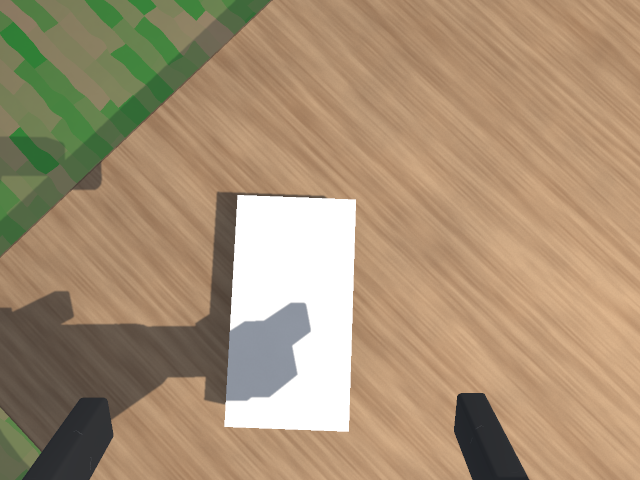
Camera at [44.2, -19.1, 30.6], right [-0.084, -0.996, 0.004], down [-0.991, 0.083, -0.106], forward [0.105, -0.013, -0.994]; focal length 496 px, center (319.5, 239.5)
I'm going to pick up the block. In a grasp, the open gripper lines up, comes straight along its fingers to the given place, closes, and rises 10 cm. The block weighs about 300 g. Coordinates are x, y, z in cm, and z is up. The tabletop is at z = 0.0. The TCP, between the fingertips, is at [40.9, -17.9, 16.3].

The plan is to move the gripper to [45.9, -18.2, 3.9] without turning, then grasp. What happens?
It's held firmly, and lifts cleanly.
